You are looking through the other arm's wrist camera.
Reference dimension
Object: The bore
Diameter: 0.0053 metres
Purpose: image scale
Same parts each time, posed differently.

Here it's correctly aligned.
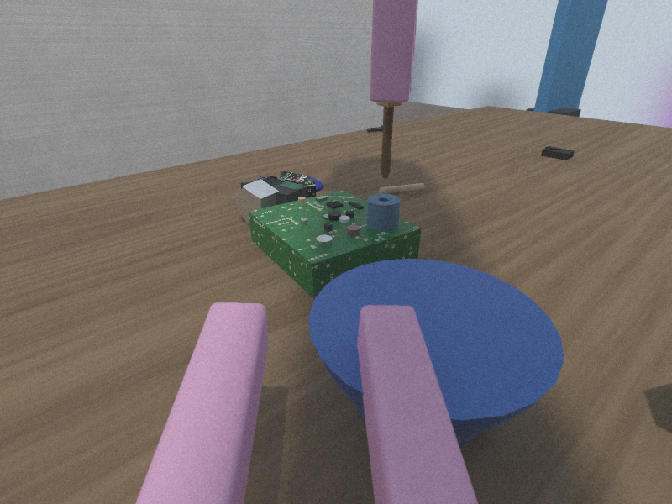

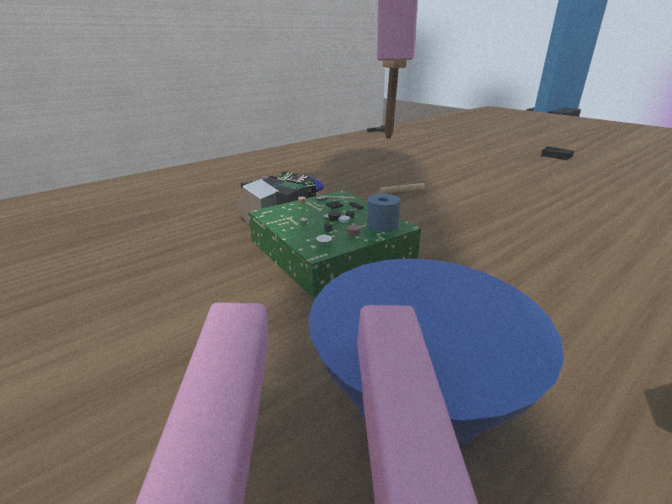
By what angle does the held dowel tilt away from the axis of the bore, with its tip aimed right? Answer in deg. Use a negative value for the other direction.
-1
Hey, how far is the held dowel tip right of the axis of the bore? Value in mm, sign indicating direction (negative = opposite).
0.5
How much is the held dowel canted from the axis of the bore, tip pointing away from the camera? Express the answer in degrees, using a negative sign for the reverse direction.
0
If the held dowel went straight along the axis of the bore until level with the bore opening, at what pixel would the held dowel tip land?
[385, 184]
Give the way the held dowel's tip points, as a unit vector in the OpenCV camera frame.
[-0.02, 0.88, 0.48]

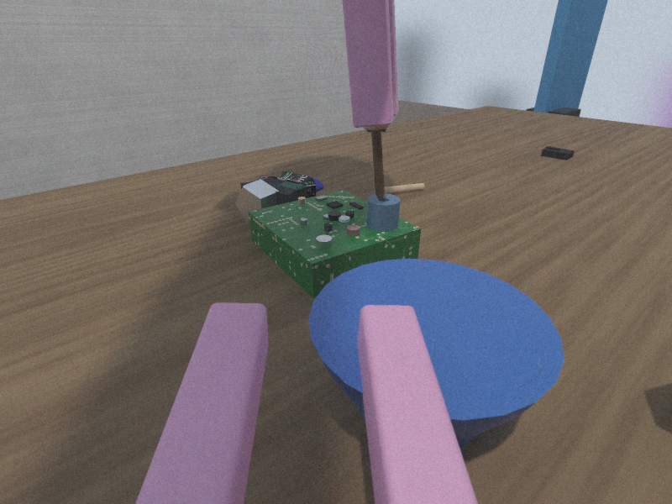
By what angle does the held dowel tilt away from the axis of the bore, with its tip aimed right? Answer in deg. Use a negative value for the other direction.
6
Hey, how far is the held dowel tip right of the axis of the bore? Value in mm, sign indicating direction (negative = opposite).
-1.7
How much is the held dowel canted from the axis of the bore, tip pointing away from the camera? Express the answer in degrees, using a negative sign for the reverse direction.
-2
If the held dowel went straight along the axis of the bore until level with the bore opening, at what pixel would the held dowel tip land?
[380, 201]
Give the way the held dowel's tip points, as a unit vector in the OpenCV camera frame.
[0.11, 0.89, 0.43]

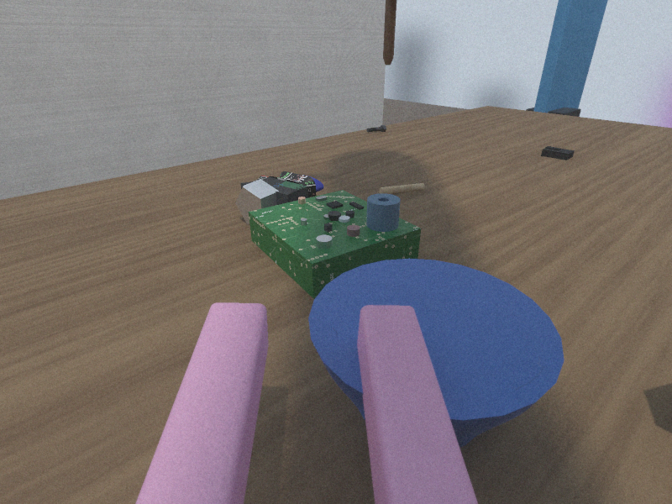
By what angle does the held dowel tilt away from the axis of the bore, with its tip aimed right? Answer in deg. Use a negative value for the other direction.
0
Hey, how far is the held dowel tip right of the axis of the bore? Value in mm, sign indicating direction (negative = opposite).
-1.5
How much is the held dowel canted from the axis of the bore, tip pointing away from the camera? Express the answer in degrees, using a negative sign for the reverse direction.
1
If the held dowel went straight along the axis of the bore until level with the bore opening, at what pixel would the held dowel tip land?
[380, 198]
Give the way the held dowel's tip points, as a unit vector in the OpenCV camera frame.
[0.01, 0.87, 0.49]

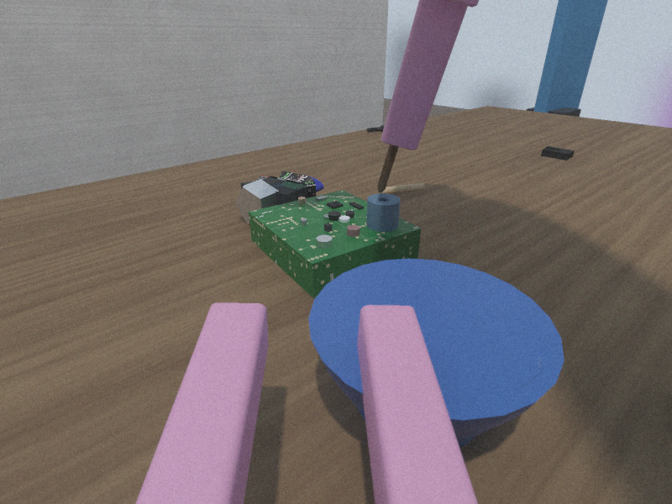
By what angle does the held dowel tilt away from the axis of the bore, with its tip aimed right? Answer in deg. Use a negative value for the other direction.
-12
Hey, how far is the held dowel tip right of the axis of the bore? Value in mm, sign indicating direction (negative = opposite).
-2.2
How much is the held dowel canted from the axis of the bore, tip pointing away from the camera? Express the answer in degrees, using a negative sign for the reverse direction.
16
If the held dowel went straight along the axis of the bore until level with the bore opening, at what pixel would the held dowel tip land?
[380, 192]
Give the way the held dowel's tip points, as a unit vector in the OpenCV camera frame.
[-0.16, 0.68, 0.71]
